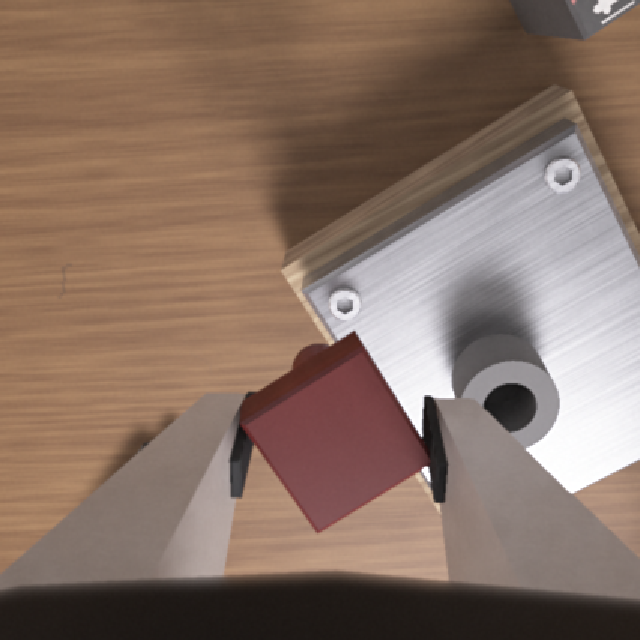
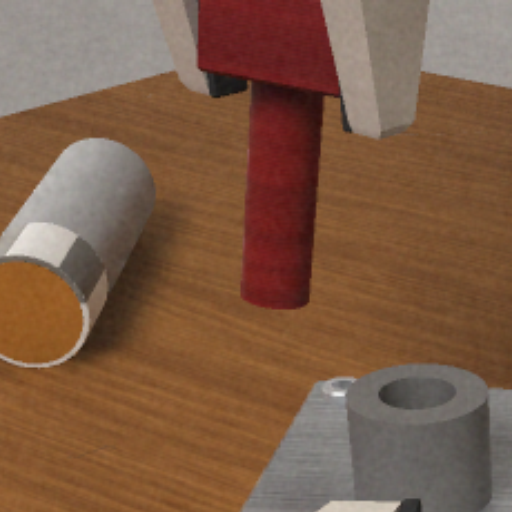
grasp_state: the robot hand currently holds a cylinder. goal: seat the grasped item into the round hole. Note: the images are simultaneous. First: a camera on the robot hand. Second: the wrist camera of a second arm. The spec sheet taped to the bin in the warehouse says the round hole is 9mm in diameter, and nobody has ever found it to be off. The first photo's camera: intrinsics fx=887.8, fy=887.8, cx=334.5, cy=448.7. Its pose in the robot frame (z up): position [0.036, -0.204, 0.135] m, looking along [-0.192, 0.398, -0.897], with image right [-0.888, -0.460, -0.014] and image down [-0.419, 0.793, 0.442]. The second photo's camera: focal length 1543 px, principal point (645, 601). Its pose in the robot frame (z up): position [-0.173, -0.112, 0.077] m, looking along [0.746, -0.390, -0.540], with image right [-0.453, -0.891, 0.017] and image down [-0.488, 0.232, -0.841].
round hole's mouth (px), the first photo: (509, 408)
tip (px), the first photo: (319, 369)
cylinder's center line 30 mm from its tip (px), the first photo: (333, 422)
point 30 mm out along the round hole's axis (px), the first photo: (545, 497)
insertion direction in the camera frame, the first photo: [0.01, -0.44, 0.90]
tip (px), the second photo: (275, 297)
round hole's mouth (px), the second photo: (417, 392)
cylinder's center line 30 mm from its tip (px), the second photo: (289, 58)
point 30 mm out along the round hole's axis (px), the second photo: (399, 134)
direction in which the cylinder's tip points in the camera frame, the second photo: [-0.17, 0.86, 0.48]
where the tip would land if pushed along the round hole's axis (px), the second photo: (276, 310)
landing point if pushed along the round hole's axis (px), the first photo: (319, 365)
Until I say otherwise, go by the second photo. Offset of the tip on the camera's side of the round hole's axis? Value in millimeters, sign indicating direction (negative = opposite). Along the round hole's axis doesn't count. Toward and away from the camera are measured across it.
-27.9
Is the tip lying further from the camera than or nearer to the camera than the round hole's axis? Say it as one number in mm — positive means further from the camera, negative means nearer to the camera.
27.9
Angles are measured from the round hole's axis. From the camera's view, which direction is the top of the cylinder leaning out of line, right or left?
Right
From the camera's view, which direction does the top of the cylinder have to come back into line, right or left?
Left
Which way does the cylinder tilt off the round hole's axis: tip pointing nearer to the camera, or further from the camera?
nearer
